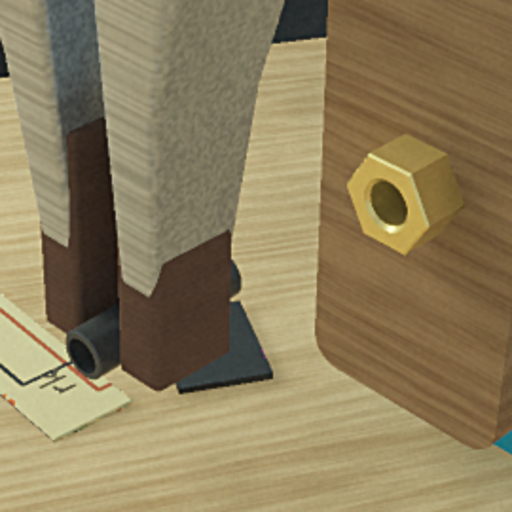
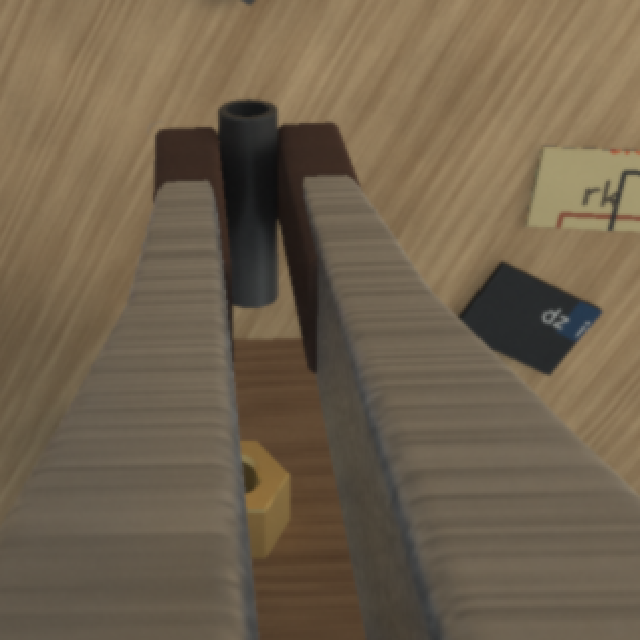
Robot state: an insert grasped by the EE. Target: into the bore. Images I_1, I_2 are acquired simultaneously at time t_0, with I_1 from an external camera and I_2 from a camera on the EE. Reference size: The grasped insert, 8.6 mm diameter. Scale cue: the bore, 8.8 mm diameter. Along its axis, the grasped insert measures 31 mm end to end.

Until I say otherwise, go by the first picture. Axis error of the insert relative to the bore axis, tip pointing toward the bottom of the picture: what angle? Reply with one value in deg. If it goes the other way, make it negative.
-1

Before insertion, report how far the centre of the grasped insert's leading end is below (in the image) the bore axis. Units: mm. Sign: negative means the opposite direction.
-3.7

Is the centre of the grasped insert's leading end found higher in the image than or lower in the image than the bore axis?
Higher
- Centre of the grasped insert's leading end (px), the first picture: (223, 272)
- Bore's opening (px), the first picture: (385, 205)
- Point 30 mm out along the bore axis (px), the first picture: (268, 273)
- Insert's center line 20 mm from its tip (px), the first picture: (133, 326)
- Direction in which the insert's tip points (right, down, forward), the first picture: [0.67, -0.46, 0.58]
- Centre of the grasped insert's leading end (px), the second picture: (250, 293)
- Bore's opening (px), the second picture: (232, 474)
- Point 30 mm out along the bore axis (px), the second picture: (228, 325)
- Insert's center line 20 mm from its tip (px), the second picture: (248, 175)
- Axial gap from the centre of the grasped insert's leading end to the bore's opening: 37.2 mm
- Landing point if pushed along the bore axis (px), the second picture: (252, 481)
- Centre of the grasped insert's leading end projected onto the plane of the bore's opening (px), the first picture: (372, 188)

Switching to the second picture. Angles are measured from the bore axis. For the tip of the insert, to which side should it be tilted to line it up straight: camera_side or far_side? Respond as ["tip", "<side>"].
["tip", "far_side"]

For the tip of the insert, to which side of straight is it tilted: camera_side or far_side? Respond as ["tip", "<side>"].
["tip", "camera_side"]

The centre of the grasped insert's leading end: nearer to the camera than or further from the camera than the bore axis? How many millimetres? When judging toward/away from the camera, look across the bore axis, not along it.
1.8 mm nearer

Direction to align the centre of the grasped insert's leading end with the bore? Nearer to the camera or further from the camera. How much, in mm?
1.8 mm further
